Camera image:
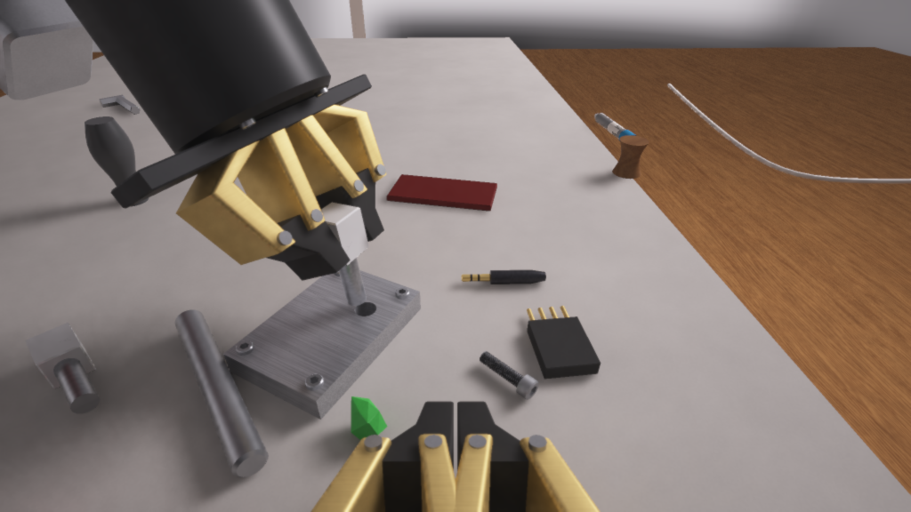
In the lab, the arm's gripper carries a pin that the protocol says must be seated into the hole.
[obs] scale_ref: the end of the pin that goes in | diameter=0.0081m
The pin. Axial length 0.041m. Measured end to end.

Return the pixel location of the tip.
[357, 299]

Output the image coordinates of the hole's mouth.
[365, 309]

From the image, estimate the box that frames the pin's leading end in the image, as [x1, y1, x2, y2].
[347, 293, 366, 305]

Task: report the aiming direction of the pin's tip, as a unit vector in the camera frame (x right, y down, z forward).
[0.09, 0.82, 0.57]

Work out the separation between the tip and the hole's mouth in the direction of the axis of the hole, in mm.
4

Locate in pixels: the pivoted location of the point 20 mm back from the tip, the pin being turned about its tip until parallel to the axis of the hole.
[351, 260]

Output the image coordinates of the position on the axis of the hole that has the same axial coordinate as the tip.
[364, 302]

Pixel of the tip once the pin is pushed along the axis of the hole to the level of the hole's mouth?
[358, 306]

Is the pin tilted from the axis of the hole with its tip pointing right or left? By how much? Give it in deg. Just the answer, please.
5° right

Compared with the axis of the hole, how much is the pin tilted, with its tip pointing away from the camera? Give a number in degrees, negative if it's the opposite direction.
-2

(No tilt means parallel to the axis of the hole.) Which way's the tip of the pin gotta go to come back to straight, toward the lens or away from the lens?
Away

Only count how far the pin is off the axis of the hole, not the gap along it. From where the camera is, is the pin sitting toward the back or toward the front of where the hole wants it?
back

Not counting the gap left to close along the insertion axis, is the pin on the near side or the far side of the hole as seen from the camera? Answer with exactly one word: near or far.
far

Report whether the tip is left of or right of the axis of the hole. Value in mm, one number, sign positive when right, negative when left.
-3
